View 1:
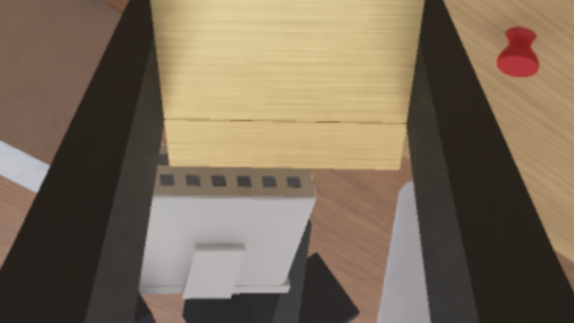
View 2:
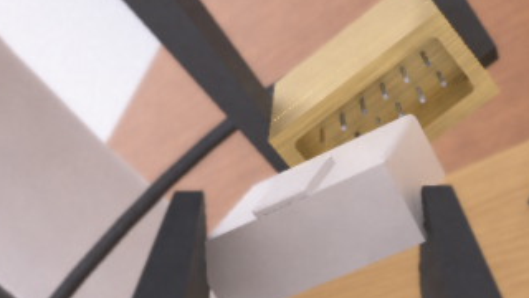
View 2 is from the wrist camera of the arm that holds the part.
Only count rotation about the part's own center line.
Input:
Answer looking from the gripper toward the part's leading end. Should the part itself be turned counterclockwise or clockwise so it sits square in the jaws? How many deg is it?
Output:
Clockwise, 28°
